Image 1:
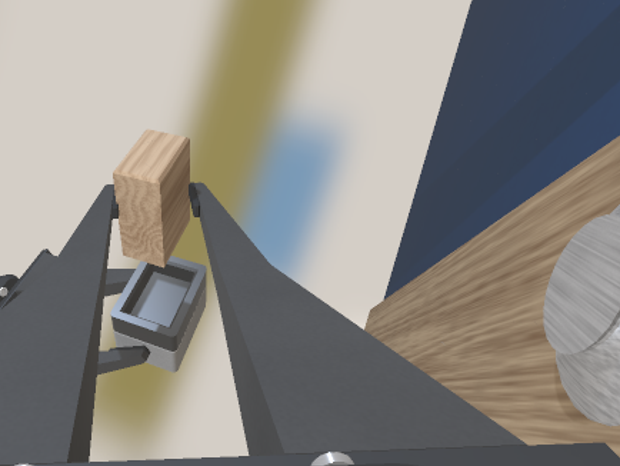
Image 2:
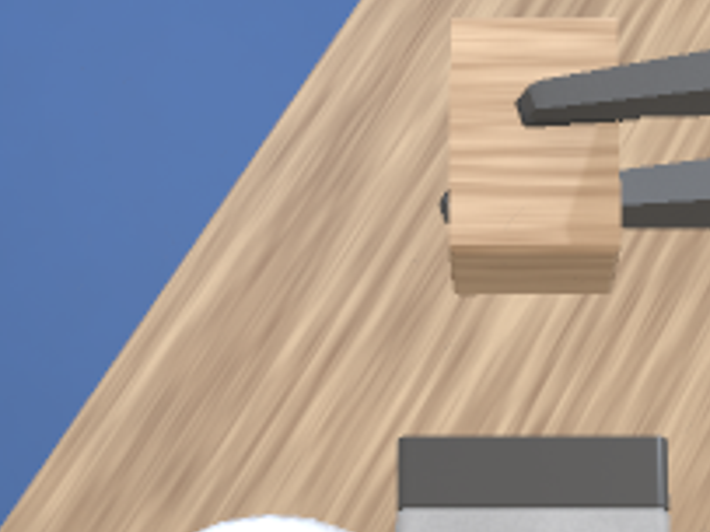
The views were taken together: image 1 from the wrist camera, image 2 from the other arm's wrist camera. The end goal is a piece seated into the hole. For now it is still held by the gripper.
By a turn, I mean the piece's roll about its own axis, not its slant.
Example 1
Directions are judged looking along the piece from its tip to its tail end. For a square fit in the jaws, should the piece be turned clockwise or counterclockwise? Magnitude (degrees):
Clockwise, 25°

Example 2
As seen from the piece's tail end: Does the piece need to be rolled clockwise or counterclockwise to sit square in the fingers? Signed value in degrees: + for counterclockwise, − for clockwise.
25

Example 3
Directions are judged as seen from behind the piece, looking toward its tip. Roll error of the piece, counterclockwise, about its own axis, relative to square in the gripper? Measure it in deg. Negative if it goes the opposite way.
-25

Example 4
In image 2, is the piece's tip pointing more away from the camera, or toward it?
Toward

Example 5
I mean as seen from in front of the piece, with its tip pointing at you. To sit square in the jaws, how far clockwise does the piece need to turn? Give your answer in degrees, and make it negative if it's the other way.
25
